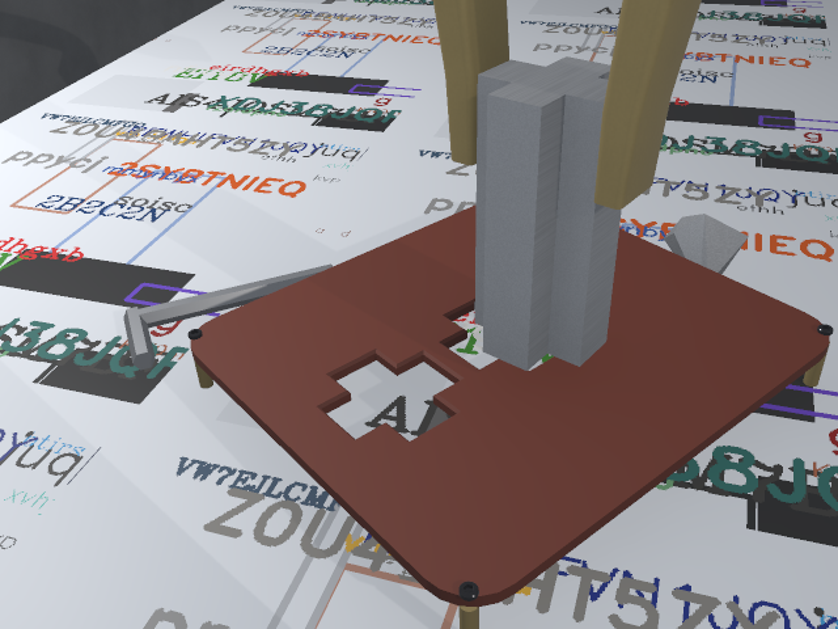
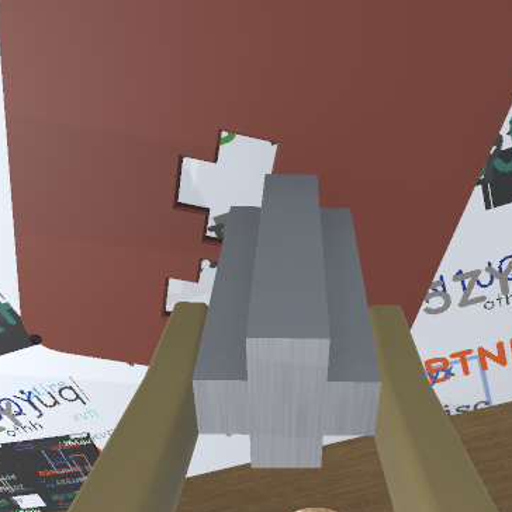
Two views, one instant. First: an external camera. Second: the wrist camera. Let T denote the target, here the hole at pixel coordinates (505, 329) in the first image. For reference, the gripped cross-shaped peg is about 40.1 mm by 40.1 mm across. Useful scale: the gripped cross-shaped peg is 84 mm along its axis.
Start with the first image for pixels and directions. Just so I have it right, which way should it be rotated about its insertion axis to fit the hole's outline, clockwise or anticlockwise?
Clockwise
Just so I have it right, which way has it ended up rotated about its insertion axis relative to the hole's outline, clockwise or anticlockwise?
Anticlockwise
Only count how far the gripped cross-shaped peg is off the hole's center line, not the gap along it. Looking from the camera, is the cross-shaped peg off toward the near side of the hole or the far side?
Near side
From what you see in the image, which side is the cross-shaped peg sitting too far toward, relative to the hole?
The right
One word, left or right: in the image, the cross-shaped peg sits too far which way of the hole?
right
